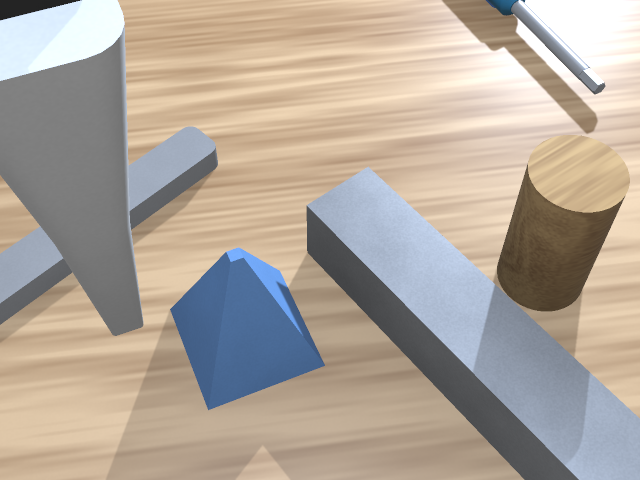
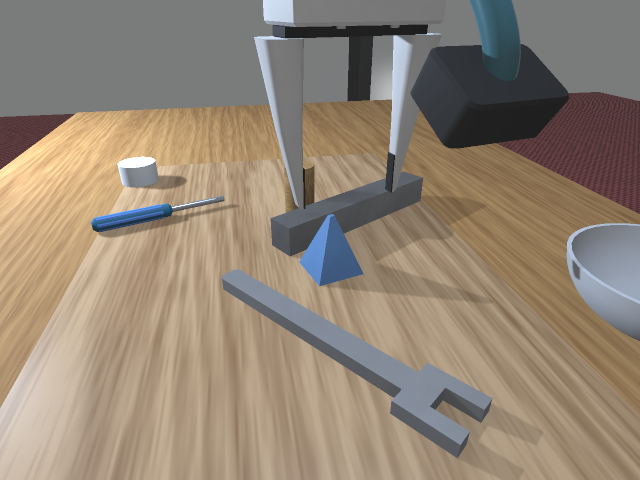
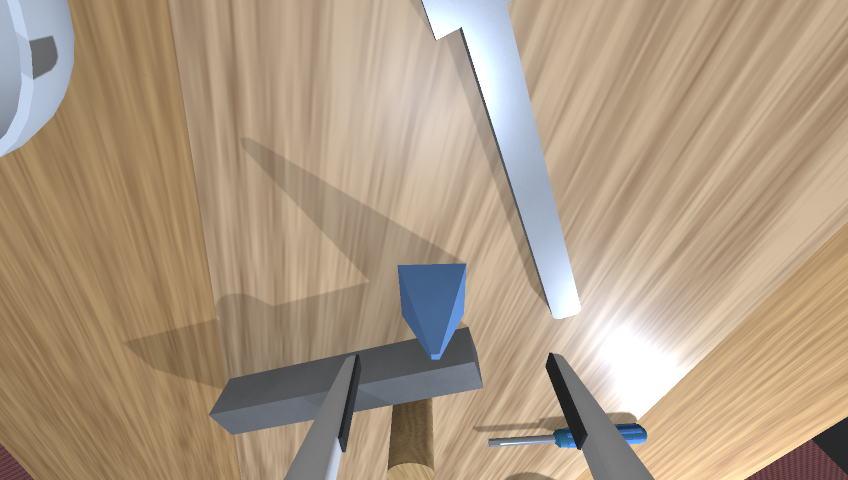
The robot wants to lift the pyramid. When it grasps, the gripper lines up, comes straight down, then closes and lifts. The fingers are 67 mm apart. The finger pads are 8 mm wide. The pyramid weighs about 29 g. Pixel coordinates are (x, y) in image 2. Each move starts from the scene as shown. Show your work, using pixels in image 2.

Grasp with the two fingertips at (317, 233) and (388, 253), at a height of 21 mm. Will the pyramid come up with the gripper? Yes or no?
Way in: clear.
The fingers overlap it by 14 mm from their tips.
They meet a corner or a slope.
That's too steep for friction to hold.
Answer: No

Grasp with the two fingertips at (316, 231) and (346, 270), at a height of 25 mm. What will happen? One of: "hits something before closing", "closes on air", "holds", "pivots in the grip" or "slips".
Way in: clear.
The fingers overlap it by 25 mm from their tips.
Width at the pads: 22 mm
Once gripped, the pads press on it about 20° from head-on.
Weight: about 29 g
Center of mass: (330, 254), 5 mm horizontally from the middle of where it's gripped
The pads can hold that.
Answer: holds

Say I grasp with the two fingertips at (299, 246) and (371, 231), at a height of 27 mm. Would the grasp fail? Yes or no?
Way in: clear.
The fingers overlap it by 23 mm from their tips.
Width at the pads: 21 mm
Once gripped, the pads press on it about 20° from head-on.
Weight: about 29 g
Center of mass: (330, 254), 0 mm horizontally from the middle of where it's gripped
The pads can hold that.
Answer: No

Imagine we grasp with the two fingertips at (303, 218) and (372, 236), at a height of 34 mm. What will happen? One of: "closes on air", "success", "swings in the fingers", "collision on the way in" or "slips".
Way in: clear.
The fingers overlap it by 5 mm from their tips.
They meet a corner or a slope.
That's too steep for friction to hold.
Answer: slips

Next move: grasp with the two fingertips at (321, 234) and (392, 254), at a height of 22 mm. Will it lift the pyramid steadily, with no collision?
Way in: clear.
The fingers overlap it by 14 mm from their tips.
They meet a corner or a slope.
That's too steep for friction to hold.
Answer: No

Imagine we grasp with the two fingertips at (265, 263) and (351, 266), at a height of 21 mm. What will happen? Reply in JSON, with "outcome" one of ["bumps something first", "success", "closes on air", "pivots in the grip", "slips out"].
Way in: clear.
Between the pads: nothing. They close 9 mm to the side of it.
Answer: {"outcome": "closes on air"}
